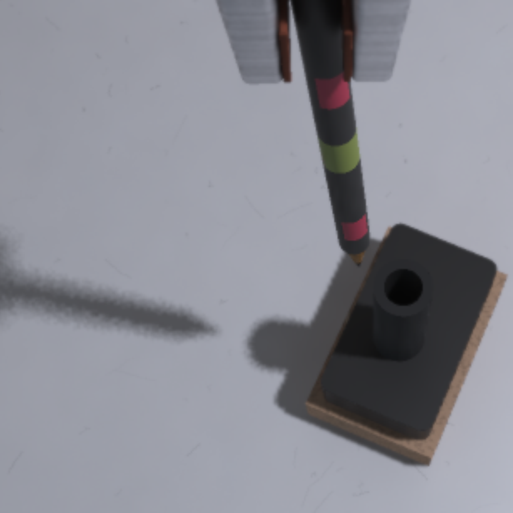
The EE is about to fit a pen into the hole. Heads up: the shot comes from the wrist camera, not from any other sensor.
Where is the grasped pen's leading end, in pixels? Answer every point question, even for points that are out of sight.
[358, 265]

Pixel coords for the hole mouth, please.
[403, 287]

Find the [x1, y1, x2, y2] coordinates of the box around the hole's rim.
[383, 268, 422, 305]

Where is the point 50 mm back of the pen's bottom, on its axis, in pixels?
[343, 175]

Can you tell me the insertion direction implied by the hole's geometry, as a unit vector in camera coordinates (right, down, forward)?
[-0.05, 0.35, 0.94]

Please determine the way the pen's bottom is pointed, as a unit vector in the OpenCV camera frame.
[-0.01, 0.39, 0.92]

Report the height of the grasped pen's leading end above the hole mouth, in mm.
8.5 mm

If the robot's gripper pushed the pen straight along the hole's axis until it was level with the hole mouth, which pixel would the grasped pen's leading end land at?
[359, 276]

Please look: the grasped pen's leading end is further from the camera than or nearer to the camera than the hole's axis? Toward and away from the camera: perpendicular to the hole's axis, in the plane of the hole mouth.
further

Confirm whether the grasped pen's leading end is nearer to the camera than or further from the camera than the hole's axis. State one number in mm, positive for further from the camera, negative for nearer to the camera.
2.7

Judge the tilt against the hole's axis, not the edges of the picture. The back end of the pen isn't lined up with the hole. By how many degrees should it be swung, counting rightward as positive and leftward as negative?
+3°

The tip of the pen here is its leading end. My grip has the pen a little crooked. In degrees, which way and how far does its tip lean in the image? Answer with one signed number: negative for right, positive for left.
-3°

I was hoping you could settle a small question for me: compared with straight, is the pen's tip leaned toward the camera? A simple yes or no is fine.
Yes

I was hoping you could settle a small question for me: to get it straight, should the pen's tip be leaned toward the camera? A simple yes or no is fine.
No

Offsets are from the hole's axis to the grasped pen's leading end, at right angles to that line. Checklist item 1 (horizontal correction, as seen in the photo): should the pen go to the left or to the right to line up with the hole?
Right
